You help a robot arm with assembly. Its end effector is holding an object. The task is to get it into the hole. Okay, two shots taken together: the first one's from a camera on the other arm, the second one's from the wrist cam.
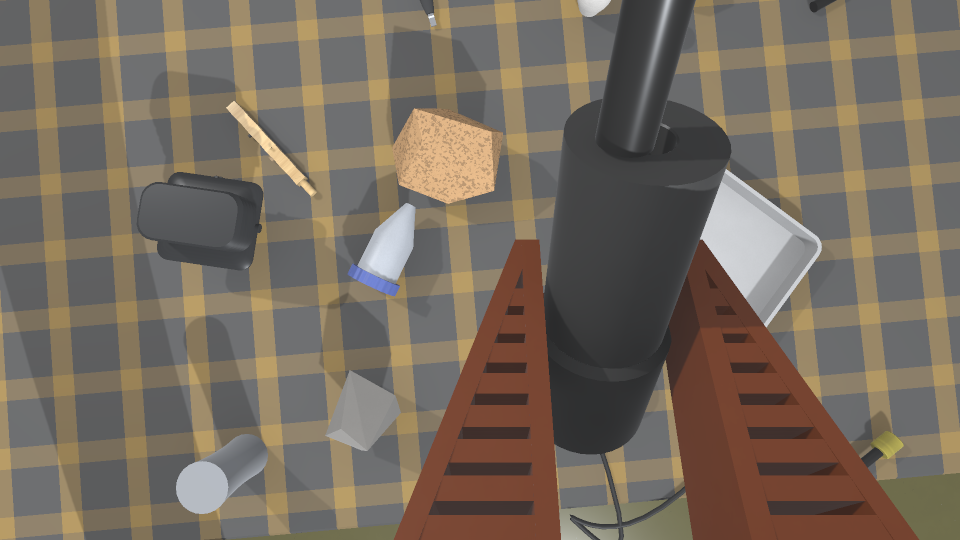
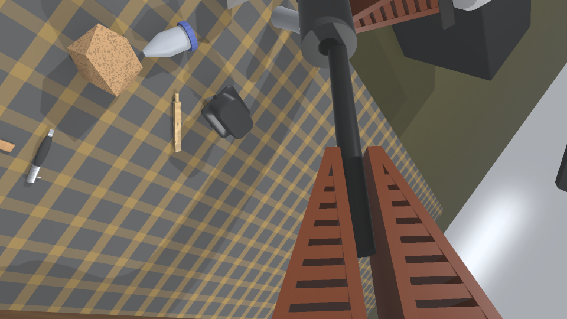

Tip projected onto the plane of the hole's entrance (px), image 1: [623, 145]
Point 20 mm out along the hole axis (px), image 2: [334, 86]
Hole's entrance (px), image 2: [328, 47]
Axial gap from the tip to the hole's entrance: 0.6 mm
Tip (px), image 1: [624, 141]
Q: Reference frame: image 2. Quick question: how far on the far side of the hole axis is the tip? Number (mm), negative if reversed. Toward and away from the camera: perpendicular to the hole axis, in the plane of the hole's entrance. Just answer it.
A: 2.6
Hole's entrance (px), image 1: [645, 136]
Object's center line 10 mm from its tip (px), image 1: [643, 63]
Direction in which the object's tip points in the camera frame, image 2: [0.01, -0.84, 0.55]
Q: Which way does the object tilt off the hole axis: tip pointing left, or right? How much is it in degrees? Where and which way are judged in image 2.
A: 1° right
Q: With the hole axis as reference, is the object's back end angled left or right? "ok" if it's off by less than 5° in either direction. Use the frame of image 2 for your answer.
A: ok
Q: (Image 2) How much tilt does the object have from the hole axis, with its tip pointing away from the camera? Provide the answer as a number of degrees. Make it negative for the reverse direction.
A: 2
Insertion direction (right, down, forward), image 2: [-0.02, -0.85, 0.53]
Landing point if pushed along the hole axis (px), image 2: [337, 50]
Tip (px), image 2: [337, 51]
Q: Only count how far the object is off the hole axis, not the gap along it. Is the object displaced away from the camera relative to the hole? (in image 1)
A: No
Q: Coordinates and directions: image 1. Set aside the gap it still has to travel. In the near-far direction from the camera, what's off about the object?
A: It's too near the camera.
